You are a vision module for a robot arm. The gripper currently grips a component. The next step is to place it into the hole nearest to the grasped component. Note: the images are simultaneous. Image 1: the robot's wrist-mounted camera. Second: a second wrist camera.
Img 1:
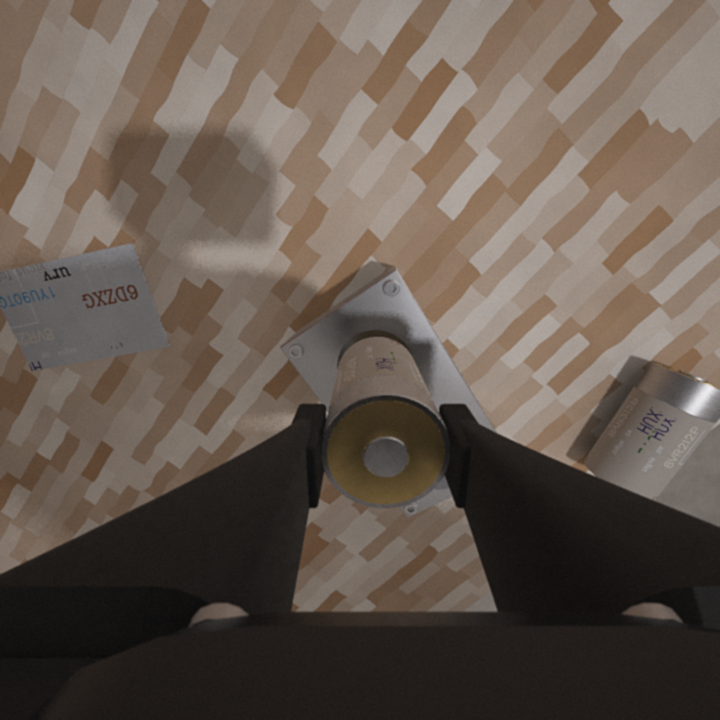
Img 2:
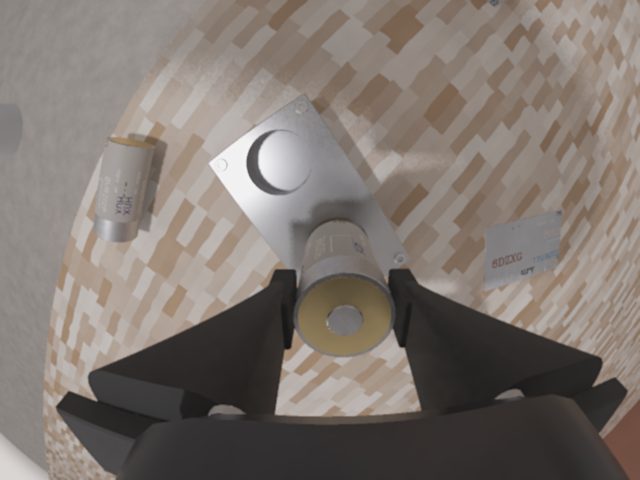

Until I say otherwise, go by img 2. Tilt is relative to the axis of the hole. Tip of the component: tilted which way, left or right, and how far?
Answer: 3° to the right
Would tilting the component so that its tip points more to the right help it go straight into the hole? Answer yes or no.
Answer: no
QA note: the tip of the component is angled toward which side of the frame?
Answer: Right
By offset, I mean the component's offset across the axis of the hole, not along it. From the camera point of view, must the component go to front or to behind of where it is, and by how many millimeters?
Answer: To behind, 0.8 mm
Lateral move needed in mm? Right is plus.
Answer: 0.7 mm
